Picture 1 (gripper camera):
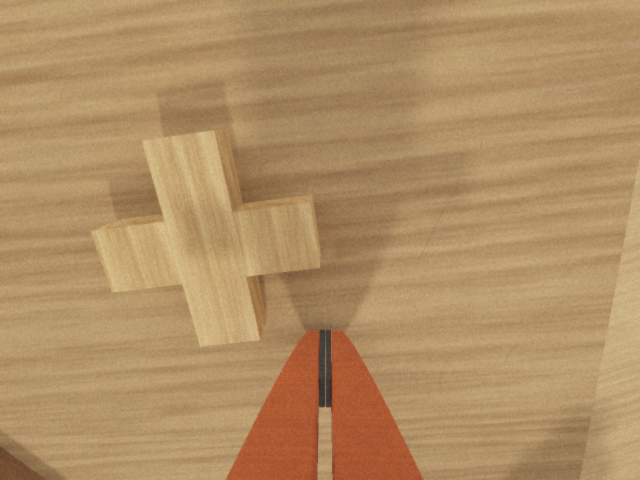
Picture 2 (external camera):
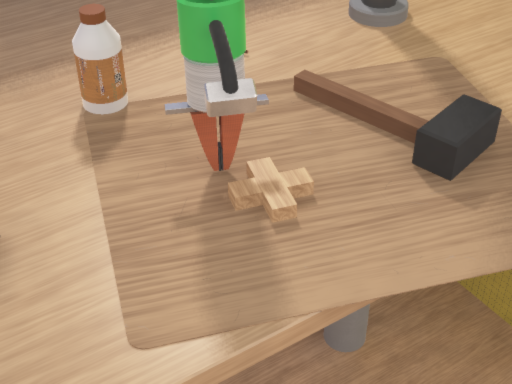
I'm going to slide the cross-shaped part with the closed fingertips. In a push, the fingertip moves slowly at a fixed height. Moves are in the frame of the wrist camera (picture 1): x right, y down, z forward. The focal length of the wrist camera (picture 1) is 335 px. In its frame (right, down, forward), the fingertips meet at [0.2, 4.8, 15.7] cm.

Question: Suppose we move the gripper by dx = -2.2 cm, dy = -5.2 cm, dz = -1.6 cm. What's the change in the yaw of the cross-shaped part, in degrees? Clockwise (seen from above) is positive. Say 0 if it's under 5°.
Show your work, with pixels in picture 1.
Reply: The push goes from [325, 343] to [273, 230].
In picture 1, it goes mostly up.
The center of mass is at [213, 242].
The push's line passes right of the center of mass.
Pushing up, right of the center of mass, turns it counterclockwise.
Answer: -23

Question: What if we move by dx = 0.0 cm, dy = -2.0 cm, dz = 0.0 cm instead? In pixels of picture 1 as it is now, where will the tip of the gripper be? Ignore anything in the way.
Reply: [325, 301]

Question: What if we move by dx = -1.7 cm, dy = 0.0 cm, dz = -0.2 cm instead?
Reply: [288, 344]
